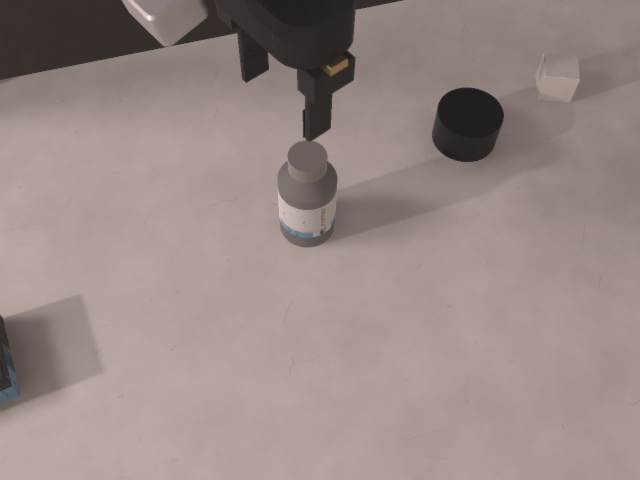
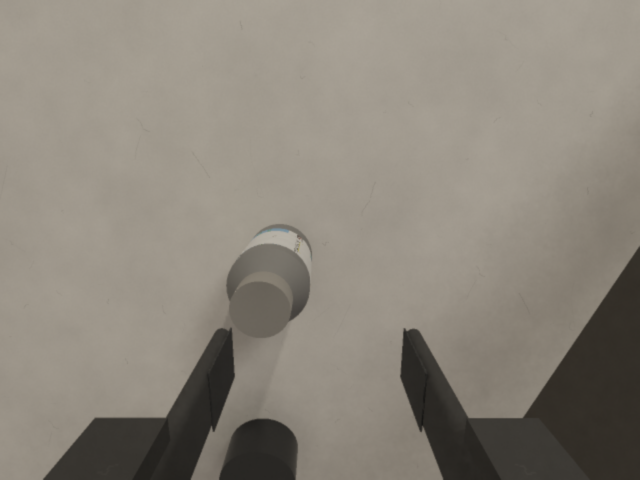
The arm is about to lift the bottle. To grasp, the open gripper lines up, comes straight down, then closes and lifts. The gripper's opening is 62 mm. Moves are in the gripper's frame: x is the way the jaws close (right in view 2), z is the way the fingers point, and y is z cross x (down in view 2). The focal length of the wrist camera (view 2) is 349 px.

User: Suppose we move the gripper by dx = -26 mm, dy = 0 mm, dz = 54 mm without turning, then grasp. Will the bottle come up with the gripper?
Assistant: Yes

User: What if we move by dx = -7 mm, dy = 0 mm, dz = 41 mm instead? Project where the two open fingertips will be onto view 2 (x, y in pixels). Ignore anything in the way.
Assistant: (239, 305) and (368, 305)

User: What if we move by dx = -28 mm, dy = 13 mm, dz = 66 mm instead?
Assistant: (212, 307) and (323, 307)
